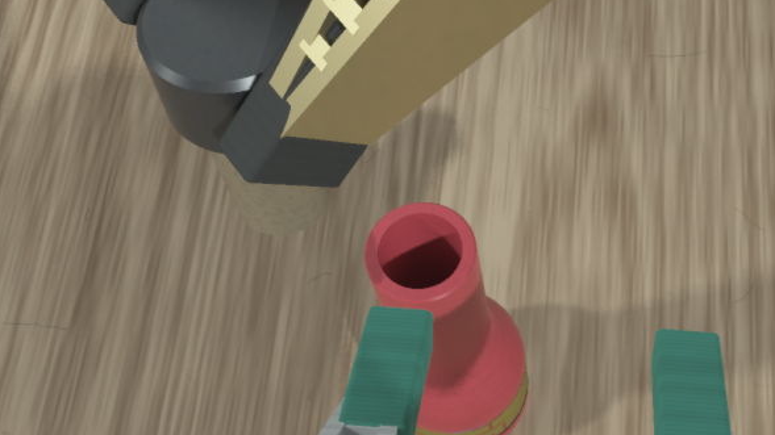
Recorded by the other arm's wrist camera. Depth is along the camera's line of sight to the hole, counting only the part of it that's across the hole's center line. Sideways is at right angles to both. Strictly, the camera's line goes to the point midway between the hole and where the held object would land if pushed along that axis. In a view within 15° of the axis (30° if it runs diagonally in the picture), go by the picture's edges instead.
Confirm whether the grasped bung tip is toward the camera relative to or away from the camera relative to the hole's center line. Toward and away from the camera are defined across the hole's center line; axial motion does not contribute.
Toward

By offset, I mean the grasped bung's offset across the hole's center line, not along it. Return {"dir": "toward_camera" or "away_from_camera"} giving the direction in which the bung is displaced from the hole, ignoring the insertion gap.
{"dir": "toward_camera"}

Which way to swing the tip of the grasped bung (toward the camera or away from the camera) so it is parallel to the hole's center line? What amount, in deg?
Away, 4°

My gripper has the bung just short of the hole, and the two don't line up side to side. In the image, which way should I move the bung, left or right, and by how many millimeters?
Right, 18 mm

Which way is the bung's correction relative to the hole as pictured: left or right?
Right

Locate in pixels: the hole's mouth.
[420, 250]

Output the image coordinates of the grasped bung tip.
[283, 196]

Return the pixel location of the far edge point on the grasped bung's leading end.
[271, 161]

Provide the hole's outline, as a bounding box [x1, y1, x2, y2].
[377, 213, 462, 289]

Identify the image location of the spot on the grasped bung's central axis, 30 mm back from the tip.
[242, 67]

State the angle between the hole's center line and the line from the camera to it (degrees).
28°

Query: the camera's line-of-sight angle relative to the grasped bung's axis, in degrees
36°

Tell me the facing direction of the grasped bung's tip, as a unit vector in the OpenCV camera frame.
[-0.03, 0.48, 0.88]

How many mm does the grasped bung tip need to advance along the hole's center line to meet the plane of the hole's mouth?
43 mm

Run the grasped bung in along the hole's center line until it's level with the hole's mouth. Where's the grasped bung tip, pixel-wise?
[337, 308]

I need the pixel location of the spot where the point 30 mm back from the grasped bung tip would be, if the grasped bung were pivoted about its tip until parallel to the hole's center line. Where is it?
[229, 83]
